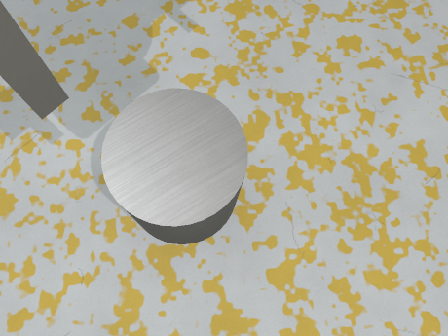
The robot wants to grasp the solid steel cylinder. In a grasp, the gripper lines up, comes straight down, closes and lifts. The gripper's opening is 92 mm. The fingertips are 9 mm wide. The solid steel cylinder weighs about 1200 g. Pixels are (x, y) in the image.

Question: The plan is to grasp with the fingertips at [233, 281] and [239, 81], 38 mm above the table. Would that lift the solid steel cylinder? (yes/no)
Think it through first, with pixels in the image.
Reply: Way in: clear.
The fingers overlap it by 20 mm from their tips.
They meet a corner or a slope.
That's too steep for friction to hold.
Answer: no
